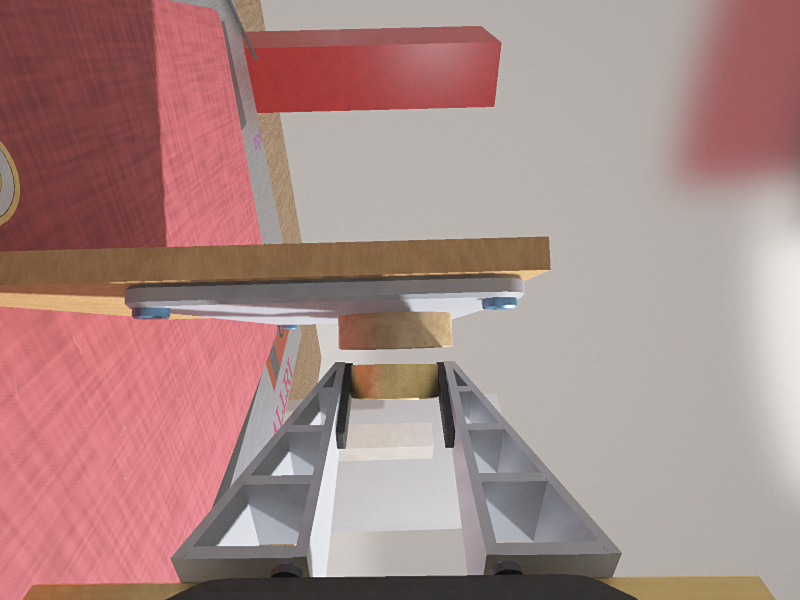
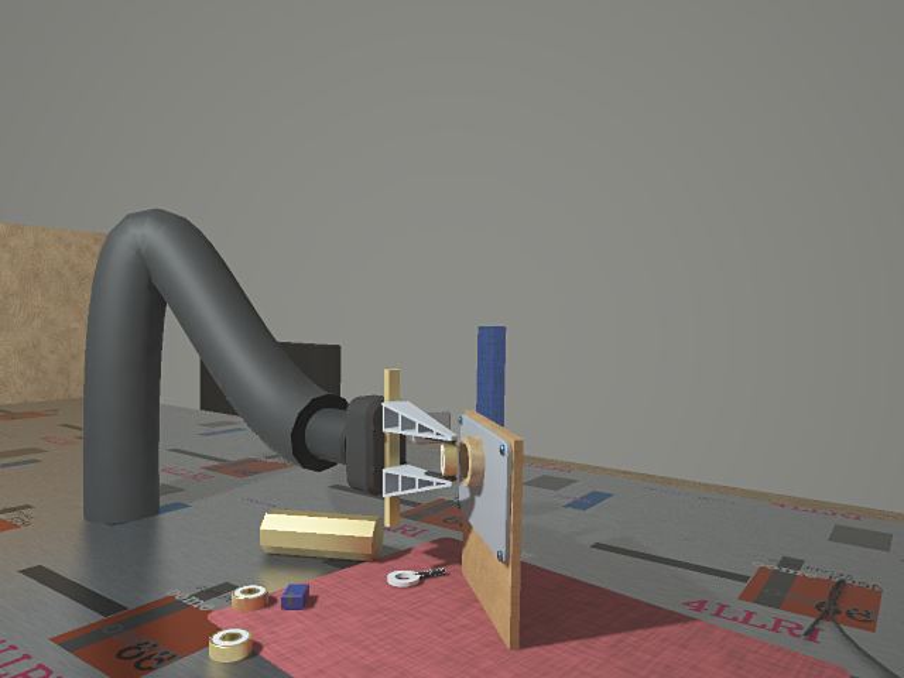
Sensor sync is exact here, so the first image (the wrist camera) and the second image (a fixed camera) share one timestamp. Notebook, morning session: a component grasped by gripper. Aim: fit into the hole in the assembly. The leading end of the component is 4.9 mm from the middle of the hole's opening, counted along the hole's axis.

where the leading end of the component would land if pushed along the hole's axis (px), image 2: [461, 458]
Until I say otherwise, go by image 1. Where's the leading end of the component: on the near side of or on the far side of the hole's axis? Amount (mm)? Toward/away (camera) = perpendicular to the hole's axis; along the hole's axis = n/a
Unclear from this view: probably between 17.0 mm to the near side and 3.0 mm to the near side. A closer look or another angle would help.
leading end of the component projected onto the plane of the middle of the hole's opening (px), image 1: [394, 348]
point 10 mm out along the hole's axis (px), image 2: [451, 461]
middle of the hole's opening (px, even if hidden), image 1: [395, 347]
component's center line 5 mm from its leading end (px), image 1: [394, 381]
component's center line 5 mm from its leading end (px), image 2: [448, 459]
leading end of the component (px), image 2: [455, 458]
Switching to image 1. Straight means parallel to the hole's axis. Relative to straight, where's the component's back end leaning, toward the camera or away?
It's leaning toward the camera.
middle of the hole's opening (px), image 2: [464, 461]
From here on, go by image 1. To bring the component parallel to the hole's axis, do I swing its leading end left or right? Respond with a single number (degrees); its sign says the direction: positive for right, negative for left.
-1
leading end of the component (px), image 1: [394, 364]
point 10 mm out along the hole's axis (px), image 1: [396, 378]
